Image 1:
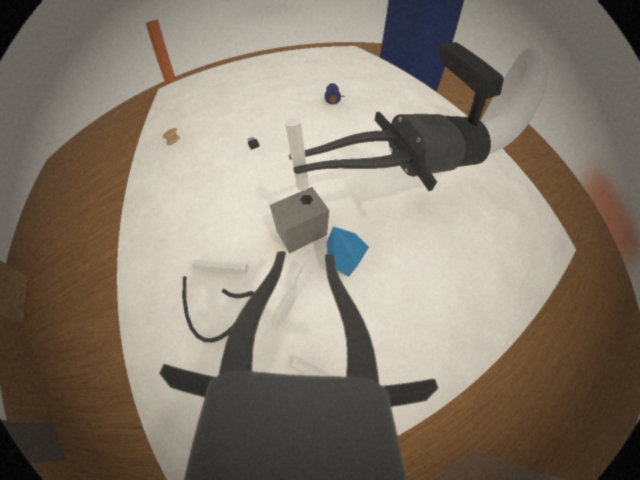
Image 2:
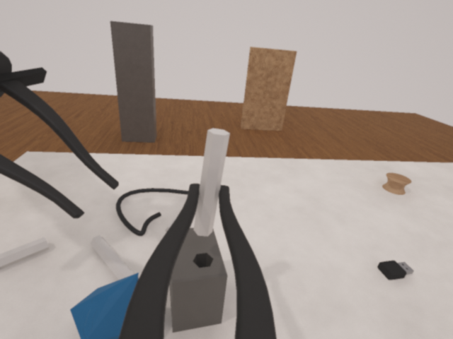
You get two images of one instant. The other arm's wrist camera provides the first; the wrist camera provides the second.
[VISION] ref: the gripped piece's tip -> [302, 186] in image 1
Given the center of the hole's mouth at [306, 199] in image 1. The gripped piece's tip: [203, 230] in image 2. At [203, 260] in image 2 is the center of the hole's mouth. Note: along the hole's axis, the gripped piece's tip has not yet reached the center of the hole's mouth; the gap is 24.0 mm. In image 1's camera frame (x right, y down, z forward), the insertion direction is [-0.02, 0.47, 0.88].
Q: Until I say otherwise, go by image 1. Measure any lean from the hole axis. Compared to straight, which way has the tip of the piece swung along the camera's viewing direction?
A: Toward the camera

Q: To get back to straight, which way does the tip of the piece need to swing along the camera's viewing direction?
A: Away from the camera

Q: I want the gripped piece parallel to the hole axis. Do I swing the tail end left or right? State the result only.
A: right

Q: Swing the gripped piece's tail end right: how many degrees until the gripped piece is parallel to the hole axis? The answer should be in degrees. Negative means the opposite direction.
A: 4

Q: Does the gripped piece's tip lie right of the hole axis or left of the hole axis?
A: left

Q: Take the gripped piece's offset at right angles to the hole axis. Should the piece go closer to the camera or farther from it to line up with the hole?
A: Farther

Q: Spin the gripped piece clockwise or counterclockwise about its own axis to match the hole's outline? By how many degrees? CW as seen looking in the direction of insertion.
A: 11 degrees counterclockwise

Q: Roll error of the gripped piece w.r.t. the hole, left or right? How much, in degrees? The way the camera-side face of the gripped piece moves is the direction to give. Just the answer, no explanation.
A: 11 degrees left
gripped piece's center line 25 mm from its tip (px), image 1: [299, 166]
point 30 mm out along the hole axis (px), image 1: [305, 180]
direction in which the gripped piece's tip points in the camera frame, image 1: [0.05, 0.52, 0.85]
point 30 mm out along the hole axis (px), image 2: [205, 227]
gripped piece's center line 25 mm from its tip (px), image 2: [208, 199]
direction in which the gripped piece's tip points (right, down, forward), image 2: [-0.16, 0.90, 0.40]
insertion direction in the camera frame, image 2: [-0.09, 0.89, 0.45]
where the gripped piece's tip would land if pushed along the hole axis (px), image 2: [201, 256]
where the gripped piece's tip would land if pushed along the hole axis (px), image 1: [303, 201]
